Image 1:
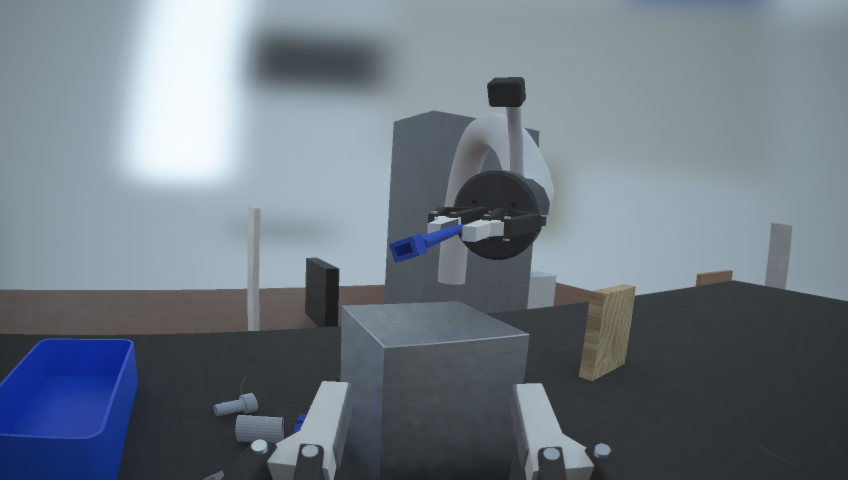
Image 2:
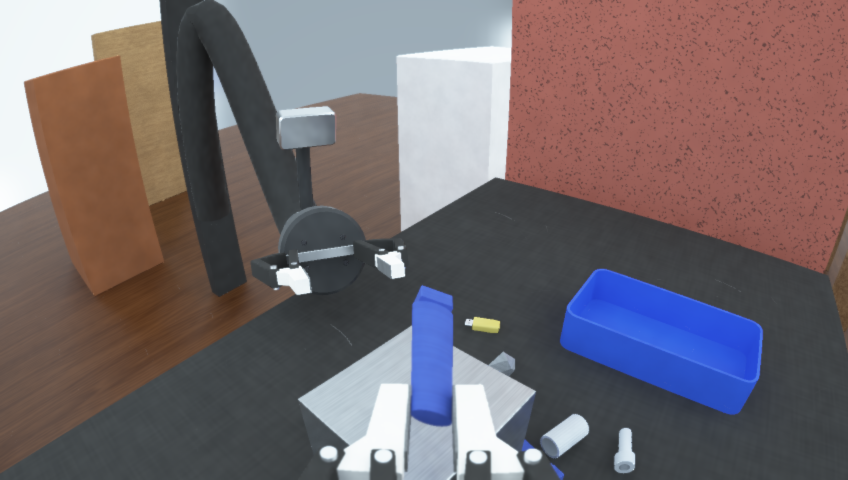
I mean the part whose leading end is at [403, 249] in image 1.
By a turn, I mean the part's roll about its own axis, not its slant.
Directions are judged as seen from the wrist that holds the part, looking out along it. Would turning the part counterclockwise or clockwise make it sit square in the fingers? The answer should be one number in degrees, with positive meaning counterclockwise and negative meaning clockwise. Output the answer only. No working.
22

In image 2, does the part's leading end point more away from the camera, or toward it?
away
